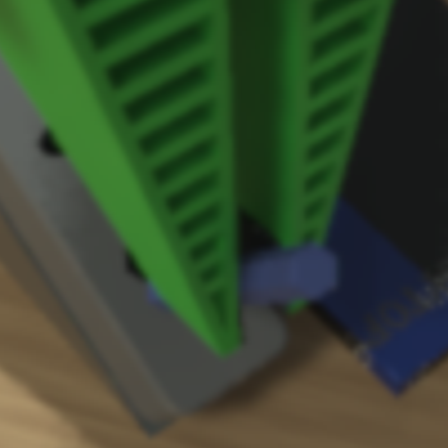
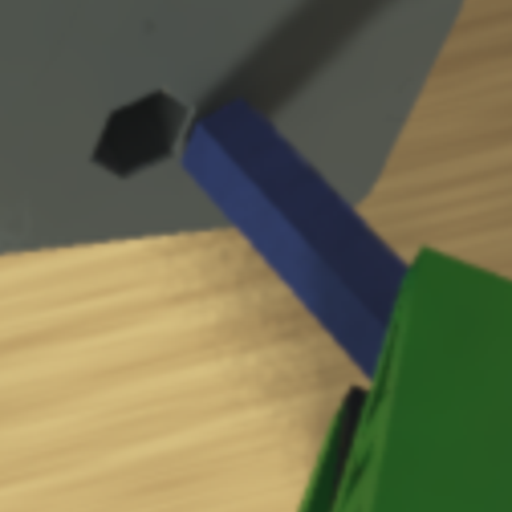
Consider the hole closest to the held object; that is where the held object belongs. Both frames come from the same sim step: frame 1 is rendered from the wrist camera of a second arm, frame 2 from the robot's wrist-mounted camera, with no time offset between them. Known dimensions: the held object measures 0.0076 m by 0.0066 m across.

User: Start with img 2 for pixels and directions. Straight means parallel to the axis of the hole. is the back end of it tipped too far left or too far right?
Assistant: right
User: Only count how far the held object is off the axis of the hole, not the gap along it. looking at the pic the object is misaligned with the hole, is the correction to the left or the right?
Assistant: to the left
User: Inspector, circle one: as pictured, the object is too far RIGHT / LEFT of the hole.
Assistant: Right
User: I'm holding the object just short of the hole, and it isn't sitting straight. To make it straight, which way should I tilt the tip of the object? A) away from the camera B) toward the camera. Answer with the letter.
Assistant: A
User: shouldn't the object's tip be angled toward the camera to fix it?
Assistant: no
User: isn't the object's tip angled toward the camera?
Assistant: yes
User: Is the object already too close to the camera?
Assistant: No
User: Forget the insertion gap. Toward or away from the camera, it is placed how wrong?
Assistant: Too far away from the camera
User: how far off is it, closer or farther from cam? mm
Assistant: farther, 4.8 mm
